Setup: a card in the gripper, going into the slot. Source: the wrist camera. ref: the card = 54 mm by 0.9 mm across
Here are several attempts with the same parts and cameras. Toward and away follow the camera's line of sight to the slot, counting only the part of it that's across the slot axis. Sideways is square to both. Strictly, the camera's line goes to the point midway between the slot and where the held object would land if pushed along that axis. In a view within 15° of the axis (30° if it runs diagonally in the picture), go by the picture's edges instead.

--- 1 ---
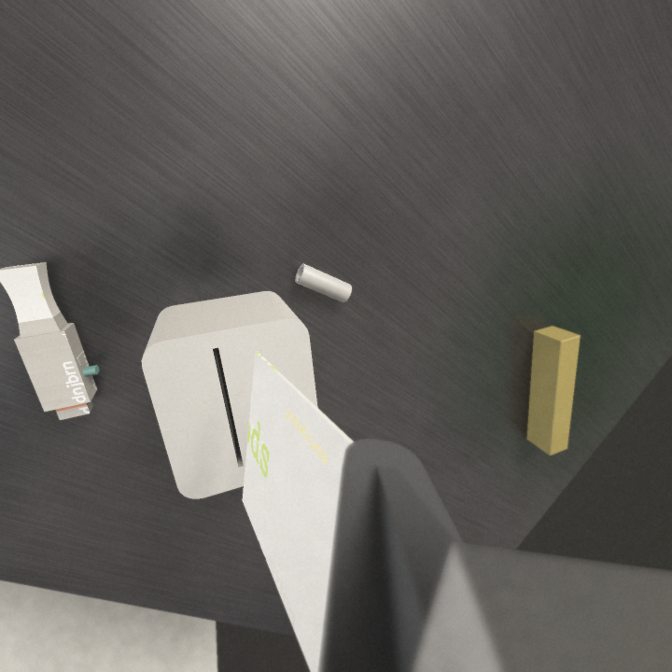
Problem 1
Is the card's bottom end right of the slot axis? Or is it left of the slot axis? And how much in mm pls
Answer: right, 6.1 mm
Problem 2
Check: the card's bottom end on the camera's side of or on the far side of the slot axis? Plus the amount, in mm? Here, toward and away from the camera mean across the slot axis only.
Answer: camera's side, 6.8 mm
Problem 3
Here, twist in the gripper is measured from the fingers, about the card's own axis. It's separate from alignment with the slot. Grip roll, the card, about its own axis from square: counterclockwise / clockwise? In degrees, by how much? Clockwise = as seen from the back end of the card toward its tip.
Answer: 0°
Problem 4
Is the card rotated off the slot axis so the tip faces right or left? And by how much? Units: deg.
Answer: left, 9°
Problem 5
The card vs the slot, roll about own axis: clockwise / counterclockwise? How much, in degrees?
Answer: clockwise, 15°
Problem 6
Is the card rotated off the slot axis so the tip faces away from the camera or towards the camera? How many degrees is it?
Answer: away, 3°
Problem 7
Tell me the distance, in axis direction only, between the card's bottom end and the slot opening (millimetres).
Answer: 27.0 mm

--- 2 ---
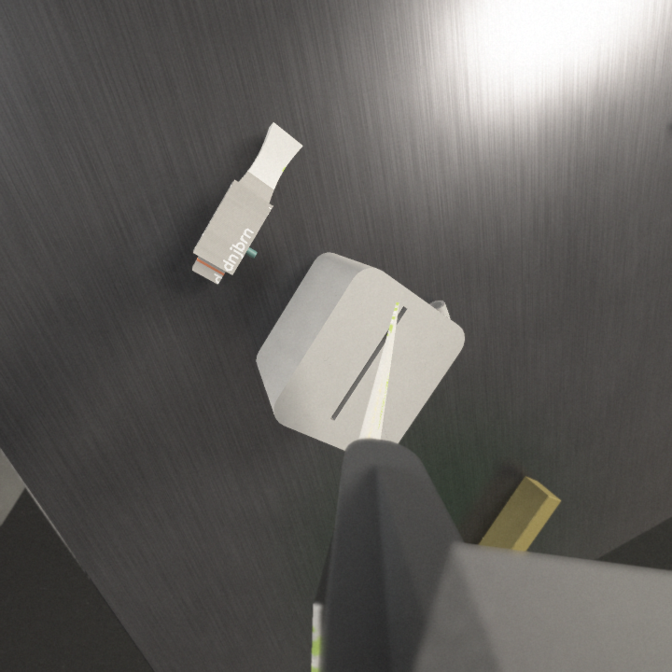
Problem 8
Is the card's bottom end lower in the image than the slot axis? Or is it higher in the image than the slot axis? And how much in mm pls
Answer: higher, 2.0 mm
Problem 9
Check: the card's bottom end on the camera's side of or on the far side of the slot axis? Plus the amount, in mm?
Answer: camera's side, 8.2 mm
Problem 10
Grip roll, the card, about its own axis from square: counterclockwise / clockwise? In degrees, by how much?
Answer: counterclockwise, 4°
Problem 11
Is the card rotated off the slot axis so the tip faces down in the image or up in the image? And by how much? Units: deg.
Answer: up, 29°
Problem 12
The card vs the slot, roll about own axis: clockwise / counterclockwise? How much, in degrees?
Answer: counterclockwise, 32°
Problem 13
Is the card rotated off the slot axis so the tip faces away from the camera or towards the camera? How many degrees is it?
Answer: away, 17°
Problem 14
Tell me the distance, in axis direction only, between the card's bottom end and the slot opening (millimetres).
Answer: 26.3 mm

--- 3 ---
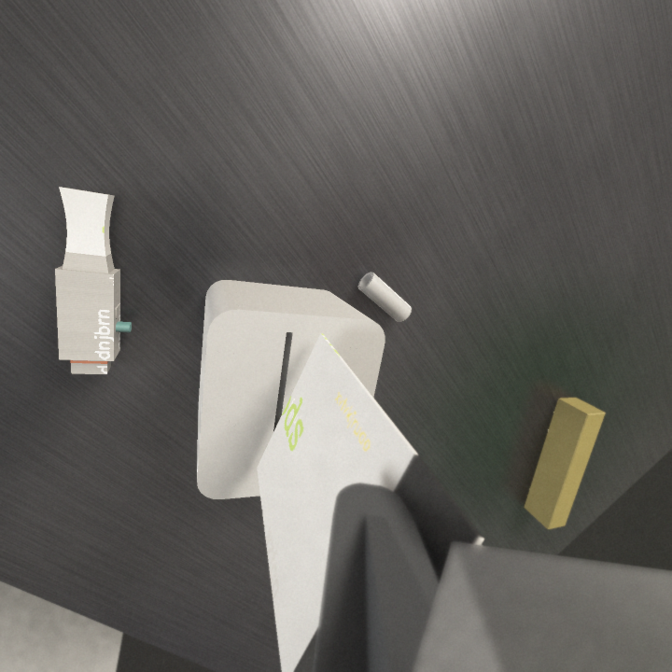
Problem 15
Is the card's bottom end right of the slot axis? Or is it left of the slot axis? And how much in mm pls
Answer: right, 3.3 mm
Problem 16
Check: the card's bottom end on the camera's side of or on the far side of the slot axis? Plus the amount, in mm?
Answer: camera's side, 2.4 mm
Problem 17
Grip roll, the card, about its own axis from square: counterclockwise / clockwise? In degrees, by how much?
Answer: clockwise, 17°
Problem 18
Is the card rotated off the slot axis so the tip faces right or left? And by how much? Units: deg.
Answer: right, 3°
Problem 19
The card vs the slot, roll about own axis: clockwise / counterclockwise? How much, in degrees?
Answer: clockwise, 17°
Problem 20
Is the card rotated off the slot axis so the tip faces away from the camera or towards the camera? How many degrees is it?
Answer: away, 1°
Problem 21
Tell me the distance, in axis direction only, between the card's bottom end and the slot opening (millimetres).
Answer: 4.3 mm

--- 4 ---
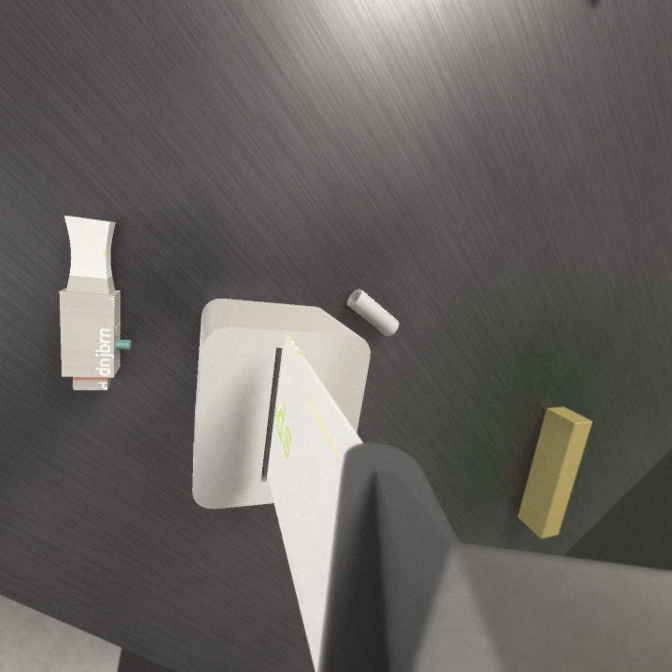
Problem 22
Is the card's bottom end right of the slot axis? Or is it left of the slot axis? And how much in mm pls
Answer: right, 3.2 mm
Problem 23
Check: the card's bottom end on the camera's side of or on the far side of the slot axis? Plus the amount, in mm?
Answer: camera's side, 8.6 mm
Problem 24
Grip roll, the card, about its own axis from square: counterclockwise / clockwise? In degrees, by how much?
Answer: 0°
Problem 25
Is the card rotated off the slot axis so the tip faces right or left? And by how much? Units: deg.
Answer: right, 1°
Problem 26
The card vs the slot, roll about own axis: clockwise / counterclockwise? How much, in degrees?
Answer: 0°
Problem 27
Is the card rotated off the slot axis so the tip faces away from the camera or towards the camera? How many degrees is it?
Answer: towards, 2°
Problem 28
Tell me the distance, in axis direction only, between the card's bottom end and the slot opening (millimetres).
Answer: 10.8 mm

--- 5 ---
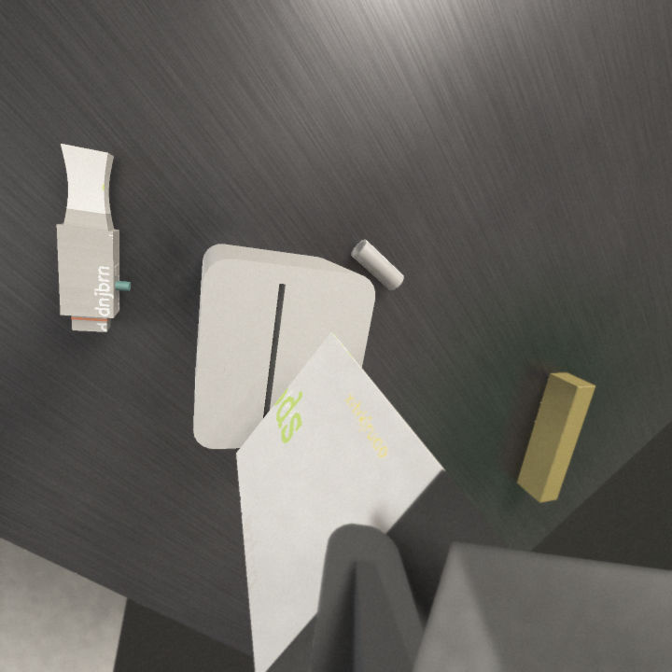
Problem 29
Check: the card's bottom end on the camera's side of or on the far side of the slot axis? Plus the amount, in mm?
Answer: far side, 7.4 mm
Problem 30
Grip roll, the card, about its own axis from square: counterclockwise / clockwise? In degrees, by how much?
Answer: clockwise, 29°
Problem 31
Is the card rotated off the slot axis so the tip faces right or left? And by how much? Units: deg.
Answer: right, 3°
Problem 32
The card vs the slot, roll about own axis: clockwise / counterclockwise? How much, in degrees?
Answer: clockwise, 29°
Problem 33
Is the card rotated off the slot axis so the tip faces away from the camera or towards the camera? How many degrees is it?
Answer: towards, 2°
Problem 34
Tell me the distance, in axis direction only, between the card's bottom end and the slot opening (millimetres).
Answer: 15.0 mm

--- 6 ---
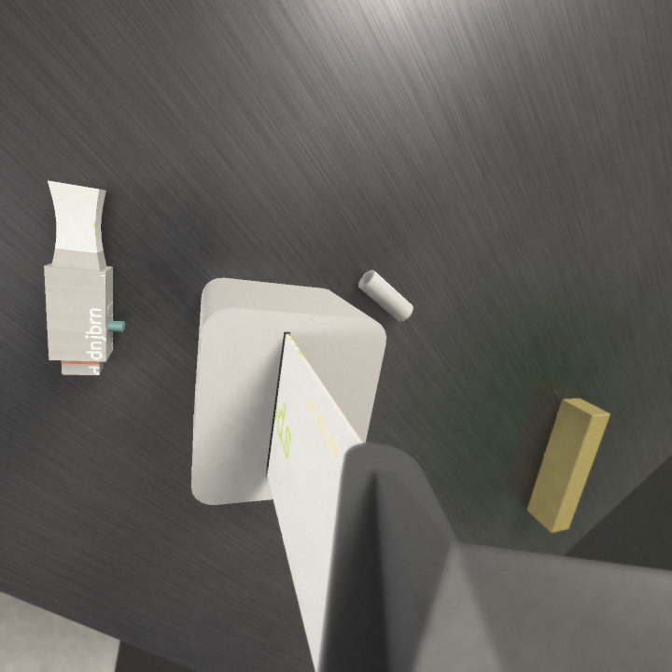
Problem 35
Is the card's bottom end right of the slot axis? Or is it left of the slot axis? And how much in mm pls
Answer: 0.0 mm
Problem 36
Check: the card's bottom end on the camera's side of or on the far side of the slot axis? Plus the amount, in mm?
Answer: 0.0 mm
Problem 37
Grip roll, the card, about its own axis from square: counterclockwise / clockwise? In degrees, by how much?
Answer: 0°
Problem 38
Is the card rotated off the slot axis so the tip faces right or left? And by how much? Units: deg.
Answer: 0°
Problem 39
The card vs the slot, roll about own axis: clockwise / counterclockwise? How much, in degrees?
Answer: 0°
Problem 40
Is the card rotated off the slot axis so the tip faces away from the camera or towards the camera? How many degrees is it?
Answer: 0°
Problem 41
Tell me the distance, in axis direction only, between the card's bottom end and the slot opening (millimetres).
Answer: 0.2 mm
